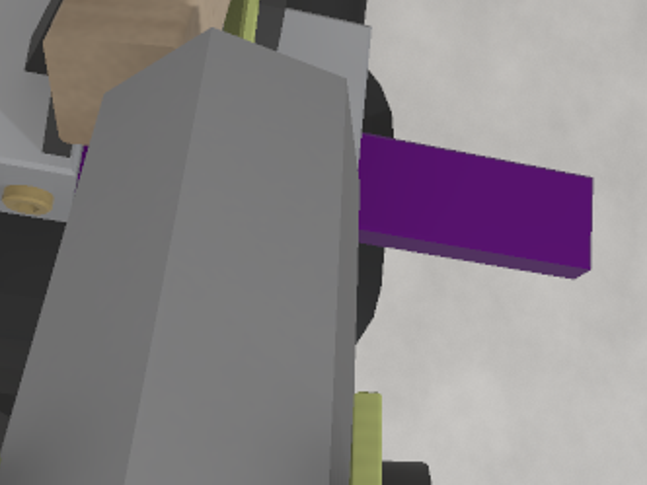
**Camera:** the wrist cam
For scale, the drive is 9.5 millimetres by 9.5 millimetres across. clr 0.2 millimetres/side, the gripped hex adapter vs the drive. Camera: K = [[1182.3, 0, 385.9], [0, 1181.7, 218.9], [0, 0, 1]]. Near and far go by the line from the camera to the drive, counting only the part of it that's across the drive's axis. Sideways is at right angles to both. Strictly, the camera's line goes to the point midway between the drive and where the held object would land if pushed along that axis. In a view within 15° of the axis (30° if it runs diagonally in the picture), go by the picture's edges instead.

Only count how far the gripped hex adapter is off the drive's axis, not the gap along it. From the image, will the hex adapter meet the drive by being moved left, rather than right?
Yes
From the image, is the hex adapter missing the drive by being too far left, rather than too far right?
No
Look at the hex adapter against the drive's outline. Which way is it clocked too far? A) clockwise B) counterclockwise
A
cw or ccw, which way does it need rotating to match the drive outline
ccw
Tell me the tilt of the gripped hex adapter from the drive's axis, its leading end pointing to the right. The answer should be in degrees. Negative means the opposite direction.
-4
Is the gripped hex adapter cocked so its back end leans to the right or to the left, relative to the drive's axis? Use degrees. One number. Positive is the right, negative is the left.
4
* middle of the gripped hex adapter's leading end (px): (236, 137)
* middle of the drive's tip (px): (117, 96)
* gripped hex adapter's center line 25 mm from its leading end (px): (194, 422)
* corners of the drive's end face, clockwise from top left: (41, 35), (178, 47), (187, 153), (60, 142)
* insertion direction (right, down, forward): [0.07, -0.68, 0.73]
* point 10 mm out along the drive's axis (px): (81, 189)
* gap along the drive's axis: 2 mm
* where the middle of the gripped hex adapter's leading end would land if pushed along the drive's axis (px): (240, 123)
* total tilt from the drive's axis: 4 deg
